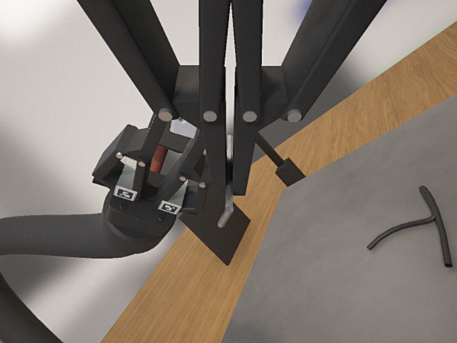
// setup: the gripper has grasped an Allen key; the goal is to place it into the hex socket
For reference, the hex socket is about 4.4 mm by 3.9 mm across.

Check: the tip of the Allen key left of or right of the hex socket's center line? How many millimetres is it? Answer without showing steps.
Right, 28.2 mm

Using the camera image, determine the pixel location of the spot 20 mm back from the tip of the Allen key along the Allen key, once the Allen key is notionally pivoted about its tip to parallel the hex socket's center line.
(224, 165)

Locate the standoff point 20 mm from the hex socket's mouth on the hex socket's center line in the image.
(173, 148)

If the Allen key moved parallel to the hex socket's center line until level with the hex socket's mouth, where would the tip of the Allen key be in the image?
(229, 135)

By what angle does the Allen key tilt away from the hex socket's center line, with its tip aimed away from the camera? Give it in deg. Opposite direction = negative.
5

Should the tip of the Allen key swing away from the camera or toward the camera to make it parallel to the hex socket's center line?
Toward

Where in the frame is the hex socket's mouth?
(182, 120)

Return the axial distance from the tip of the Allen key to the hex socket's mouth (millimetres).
0.9 mm

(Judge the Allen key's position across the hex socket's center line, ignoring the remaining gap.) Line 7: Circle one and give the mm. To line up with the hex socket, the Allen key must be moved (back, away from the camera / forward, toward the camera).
Forward, toward the camera, 2.5 mm

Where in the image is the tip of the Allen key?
(229, 136)

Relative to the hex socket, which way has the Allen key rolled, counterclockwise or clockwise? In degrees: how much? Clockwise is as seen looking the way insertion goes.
Can't tell exactly from this view: somewhere between 44° clockwise and 9° counterclockwise. I'd look again from closer, or from another side.

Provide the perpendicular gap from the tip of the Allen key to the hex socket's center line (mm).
28.3 mm
